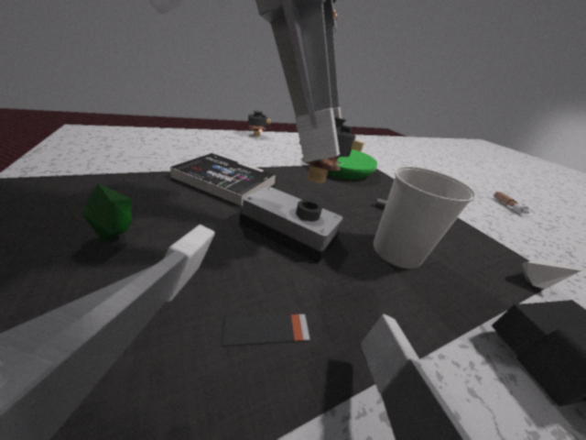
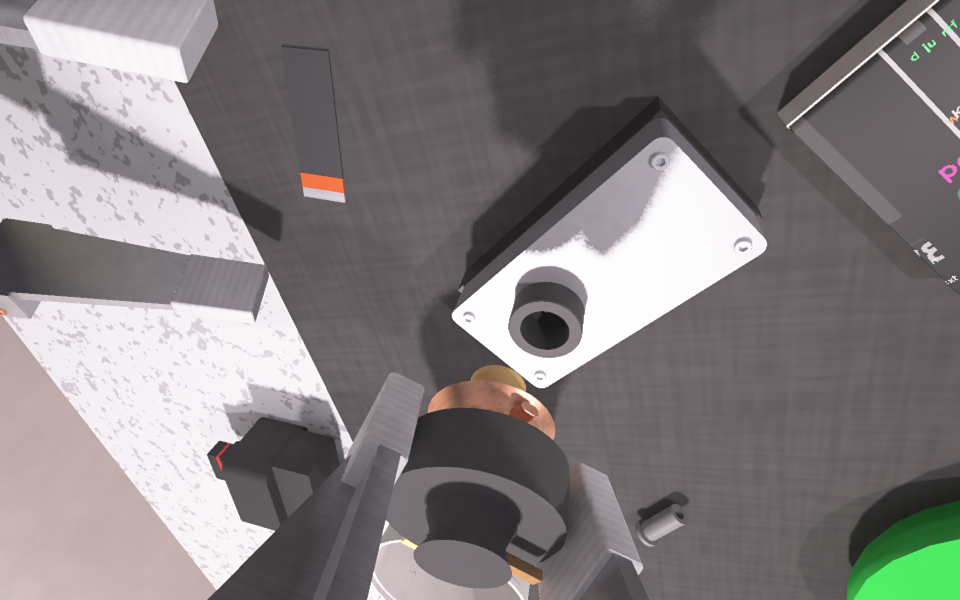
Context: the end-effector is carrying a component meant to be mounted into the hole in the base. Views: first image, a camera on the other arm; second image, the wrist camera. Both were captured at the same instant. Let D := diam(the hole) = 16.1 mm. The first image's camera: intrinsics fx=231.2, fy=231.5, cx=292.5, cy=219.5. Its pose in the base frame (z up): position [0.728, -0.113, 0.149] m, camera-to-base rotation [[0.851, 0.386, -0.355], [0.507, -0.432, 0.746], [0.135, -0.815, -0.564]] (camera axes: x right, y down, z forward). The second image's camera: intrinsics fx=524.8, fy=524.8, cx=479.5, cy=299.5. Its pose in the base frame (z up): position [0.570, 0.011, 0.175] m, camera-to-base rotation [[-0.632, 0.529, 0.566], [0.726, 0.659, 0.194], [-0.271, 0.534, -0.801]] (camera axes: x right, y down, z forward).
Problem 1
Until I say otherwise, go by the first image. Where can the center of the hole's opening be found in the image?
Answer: (310, 205)
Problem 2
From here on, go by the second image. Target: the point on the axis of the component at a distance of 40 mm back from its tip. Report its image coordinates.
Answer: (471, 519)
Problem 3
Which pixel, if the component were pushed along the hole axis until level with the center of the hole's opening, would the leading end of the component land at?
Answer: (516, 318)
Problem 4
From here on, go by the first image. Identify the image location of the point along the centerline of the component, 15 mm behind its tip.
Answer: (320, 162)
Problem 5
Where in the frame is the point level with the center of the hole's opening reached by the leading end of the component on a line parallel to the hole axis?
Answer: (308, 210)
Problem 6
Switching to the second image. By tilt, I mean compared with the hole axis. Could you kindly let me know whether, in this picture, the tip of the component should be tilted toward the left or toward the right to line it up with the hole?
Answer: The tip should be tilted toward the right.
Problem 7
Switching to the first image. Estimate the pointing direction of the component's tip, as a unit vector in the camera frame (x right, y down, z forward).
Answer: [-0.22, 0.86, 0.46]
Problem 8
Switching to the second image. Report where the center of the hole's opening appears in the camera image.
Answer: (544, 331)
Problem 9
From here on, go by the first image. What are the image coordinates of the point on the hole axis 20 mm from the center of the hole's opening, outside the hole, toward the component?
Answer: (314, 186)
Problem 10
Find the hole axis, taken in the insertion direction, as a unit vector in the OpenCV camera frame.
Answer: [-0.17, 0.84, 0.51]
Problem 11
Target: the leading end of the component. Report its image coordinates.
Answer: (315, 179)
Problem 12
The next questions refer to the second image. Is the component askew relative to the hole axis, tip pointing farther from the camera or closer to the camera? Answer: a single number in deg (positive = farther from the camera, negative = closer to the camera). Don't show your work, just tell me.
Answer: -2.8
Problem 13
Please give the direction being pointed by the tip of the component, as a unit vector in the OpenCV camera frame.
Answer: [0.18, -0.63, 0.76]
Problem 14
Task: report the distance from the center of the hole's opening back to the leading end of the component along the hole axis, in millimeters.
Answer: 30 mm
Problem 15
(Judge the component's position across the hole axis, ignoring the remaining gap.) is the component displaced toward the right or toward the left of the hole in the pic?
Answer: toward the left
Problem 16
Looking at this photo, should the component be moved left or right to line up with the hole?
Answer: It should be moved right.
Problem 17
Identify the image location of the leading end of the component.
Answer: (498, 383)
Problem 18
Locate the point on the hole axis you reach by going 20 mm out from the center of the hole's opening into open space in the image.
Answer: (536, 373)
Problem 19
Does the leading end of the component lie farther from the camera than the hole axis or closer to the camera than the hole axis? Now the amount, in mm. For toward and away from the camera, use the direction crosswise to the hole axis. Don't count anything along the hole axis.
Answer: Closer, 3 mm
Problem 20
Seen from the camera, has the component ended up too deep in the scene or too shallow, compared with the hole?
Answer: Too shallow
